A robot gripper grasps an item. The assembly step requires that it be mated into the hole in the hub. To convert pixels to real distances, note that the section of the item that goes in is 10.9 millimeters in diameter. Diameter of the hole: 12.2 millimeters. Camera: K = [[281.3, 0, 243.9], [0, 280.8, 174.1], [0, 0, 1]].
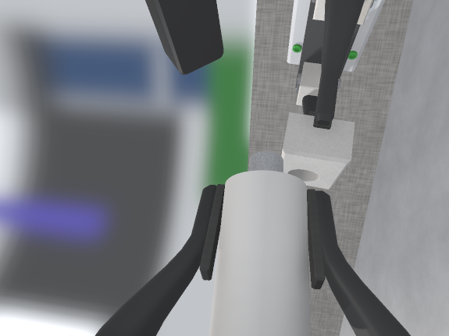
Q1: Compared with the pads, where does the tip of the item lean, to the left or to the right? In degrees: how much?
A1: 1° left

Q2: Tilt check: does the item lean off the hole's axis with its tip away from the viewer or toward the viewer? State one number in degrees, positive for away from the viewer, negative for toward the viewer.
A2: 4

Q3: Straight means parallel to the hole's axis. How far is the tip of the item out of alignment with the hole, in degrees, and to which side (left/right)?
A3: 9 degrees, left

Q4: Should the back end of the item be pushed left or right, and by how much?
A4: Left, 9°

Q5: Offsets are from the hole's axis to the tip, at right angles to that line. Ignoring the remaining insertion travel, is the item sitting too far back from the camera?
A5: No.

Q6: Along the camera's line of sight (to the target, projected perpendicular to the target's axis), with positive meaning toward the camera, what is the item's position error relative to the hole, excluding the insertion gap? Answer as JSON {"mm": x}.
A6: {"mm": 23.8}

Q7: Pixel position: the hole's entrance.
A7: [303, 175]

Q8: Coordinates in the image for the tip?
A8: [266, 159]

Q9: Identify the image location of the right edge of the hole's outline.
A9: [318, 178]

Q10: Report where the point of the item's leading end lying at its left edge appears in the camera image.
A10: [250, 158]

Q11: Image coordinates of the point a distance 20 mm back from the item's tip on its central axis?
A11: [264, 219]

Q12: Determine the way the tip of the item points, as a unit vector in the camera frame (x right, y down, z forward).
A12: [0.07, -0.90, 0.42]

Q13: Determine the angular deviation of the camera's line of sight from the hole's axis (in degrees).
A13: 68

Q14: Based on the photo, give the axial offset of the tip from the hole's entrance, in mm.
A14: 6.1

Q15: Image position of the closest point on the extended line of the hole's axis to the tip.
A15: [301, 190]

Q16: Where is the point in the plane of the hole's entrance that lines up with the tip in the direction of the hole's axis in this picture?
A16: [270, 142]

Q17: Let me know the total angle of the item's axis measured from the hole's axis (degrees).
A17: 10
